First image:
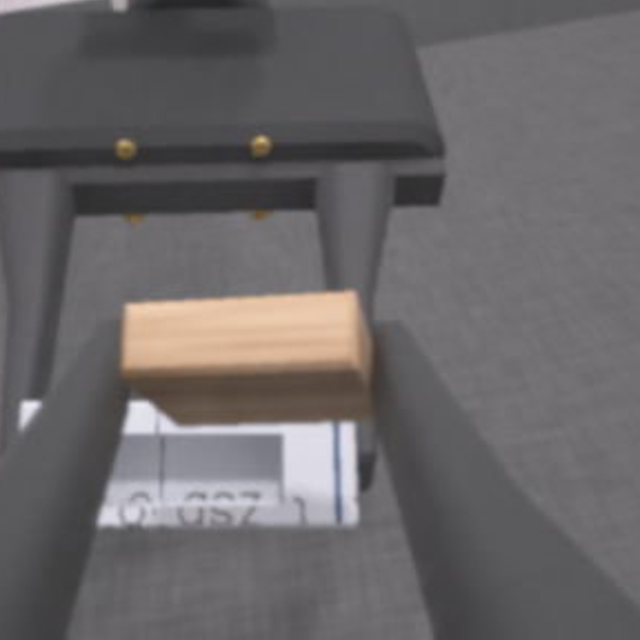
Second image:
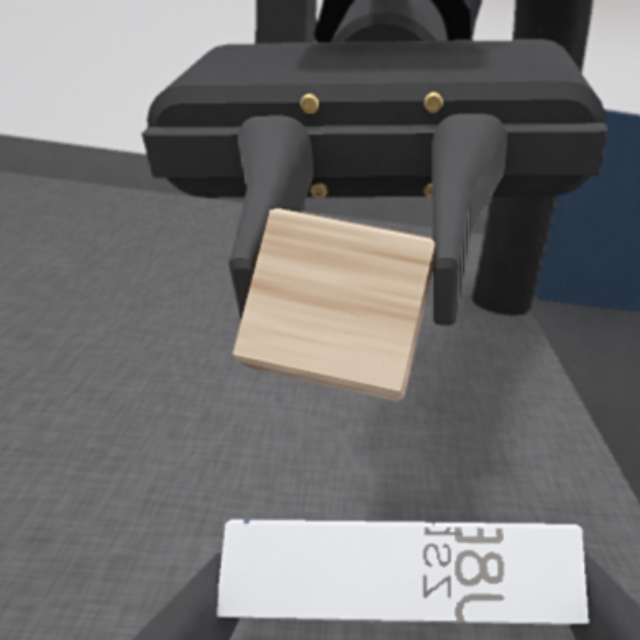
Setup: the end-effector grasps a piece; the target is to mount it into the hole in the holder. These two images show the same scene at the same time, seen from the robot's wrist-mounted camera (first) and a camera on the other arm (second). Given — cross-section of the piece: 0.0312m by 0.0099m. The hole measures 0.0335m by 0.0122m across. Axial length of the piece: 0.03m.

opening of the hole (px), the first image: [191, 469]
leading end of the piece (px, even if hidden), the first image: [277, 393]
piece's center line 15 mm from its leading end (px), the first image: [258, 366]
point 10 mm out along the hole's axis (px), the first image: [187, 472]
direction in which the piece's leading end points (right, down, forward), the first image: [0.21, 0.52, 0.83]
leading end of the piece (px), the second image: [319, 381]
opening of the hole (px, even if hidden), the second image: [398, 531]
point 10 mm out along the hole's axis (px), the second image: [399, 480]
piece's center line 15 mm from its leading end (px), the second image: [338, 305]
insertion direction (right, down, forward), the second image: [-0.02, 0.94, -0.33]
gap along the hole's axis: 26 mm
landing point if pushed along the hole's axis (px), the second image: [310, 520]
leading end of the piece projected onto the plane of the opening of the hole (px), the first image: [273, 398]
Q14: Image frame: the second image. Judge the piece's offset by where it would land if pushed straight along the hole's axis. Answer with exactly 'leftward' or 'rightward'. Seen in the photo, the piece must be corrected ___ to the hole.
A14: rightward
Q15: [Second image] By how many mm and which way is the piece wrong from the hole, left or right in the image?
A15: 16 mm left
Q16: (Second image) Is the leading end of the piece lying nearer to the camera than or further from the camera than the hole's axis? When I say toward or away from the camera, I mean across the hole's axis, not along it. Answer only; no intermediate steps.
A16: nearer
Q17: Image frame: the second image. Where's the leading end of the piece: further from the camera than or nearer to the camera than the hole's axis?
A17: nearer
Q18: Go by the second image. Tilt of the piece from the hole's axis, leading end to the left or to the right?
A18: left
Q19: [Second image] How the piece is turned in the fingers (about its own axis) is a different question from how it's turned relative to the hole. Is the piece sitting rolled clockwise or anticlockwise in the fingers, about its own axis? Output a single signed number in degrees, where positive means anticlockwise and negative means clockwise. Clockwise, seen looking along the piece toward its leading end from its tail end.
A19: -1
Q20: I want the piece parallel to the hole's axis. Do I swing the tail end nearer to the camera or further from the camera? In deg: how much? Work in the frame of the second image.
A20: 14° further
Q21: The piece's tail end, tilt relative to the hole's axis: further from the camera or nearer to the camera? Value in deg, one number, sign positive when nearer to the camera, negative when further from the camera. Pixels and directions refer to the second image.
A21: 14
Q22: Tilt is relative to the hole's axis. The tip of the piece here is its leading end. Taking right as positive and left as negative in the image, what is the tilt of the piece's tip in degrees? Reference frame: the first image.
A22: 12°
